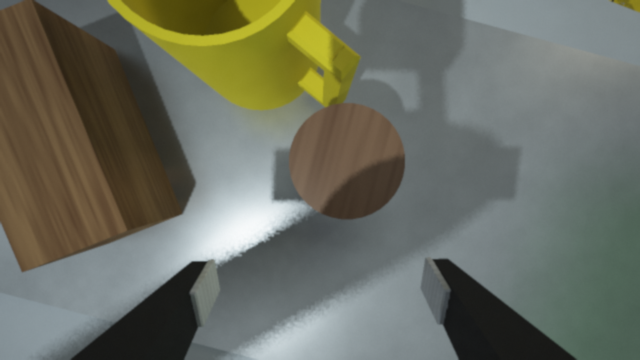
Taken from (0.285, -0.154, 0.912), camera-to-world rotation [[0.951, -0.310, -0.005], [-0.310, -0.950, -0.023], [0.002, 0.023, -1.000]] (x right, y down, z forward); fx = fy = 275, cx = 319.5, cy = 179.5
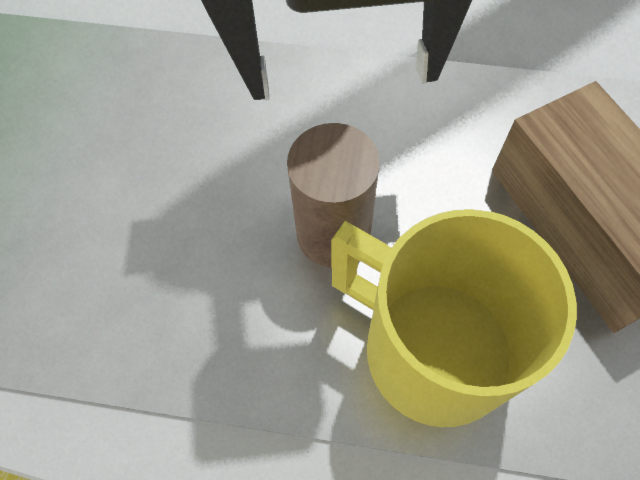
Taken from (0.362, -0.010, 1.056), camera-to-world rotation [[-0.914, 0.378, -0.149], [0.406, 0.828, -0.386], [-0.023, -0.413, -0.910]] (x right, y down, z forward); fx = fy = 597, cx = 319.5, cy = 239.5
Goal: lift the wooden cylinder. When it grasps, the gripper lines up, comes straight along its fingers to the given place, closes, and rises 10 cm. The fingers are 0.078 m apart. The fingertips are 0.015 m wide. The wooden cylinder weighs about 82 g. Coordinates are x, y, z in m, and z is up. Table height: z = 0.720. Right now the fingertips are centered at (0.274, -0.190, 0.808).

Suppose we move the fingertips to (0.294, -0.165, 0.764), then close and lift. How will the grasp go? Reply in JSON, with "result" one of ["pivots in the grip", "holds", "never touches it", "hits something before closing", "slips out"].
{"result": "holds"}

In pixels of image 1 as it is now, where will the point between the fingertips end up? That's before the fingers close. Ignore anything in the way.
(341, 188)

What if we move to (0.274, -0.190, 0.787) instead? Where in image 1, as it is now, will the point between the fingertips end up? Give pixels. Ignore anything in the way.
(319, 255)

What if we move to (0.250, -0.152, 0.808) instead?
(228, 197)

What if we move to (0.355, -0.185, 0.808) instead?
(519, 195)

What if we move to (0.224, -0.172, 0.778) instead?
(210, 247)

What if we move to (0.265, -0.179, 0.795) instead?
(292, 243)

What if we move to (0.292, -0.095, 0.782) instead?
(294, 50)

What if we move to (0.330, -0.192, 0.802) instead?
(453, 228)
